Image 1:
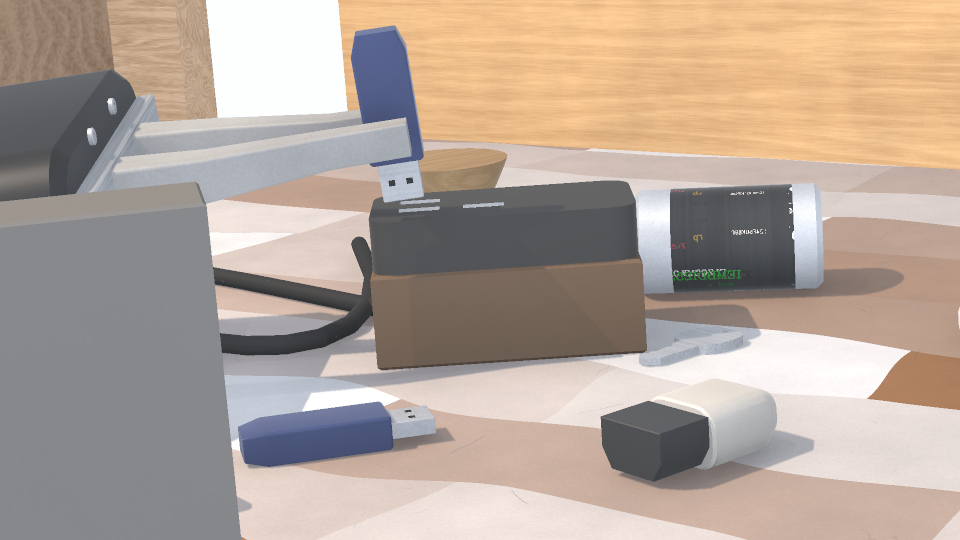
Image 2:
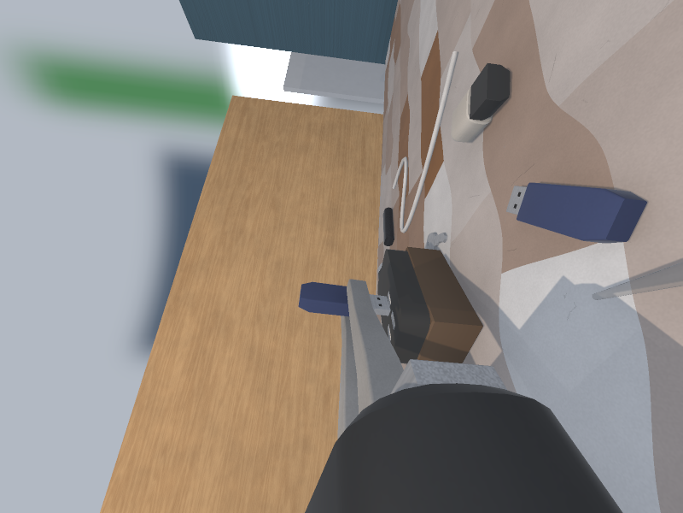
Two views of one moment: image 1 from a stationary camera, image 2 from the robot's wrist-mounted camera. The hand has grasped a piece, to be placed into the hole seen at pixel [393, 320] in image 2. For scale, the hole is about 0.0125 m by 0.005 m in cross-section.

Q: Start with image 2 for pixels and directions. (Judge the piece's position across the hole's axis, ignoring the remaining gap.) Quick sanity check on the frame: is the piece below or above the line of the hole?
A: Above
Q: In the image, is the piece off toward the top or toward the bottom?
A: Top
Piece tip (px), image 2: (387, 305)
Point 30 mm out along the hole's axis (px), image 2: (345, 315)
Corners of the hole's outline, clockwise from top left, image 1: (398, 209), (439, 206), (439, 209), (398, 212)
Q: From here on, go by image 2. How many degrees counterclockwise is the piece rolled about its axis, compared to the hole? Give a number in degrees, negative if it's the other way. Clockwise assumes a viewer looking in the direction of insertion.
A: 0
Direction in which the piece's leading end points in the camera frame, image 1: [0.15, 0.93, 0.33]
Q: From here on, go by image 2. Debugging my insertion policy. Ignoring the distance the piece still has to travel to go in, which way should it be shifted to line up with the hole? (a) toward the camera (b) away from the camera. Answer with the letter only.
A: b
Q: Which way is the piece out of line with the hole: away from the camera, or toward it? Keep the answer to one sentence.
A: It is out of line toward the camera.
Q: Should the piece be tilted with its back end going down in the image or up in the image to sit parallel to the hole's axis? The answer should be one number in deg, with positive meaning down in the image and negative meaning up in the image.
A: 1
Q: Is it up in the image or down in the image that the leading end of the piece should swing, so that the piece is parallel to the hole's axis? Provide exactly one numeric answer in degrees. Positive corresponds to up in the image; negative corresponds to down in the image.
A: 1
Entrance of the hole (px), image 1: (418, 209)
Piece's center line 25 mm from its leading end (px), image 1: (390, 117)
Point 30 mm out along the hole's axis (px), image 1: (411, 112)
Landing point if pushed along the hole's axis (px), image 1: (405, 219)
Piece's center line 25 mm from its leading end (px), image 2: (345, 300)
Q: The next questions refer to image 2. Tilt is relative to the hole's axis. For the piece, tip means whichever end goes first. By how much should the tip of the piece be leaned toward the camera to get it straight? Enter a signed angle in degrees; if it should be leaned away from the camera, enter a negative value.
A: 8°
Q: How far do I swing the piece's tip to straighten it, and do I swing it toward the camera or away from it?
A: 8°, toward the camera
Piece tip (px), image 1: (404, 197)
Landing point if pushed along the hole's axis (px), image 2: (399, 306)
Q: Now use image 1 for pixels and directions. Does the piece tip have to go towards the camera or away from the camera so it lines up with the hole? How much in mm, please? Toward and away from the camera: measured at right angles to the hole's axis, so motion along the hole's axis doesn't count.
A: 14.3 mm away
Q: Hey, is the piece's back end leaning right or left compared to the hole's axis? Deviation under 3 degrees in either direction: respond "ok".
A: Left
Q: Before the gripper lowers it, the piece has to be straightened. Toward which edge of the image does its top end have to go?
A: Right
